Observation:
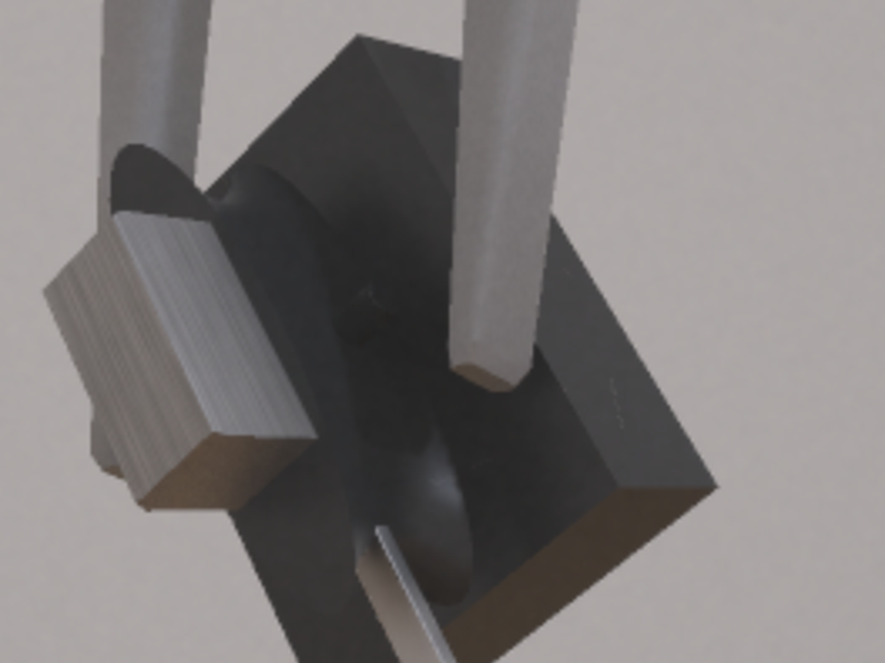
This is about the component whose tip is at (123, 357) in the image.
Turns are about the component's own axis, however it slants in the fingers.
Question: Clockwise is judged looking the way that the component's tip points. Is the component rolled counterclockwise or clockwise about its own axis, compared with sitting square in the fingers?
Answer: Clockwise

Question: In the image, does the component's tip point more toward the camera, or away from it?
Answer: Toward

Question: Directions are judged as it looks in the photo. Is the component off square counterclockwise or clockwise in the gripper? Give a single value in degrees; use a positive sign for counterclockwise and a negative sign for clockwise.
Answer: 23

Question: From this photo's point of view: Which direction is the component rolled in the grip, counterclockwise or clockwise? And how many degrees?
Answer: 23° counterclockwise
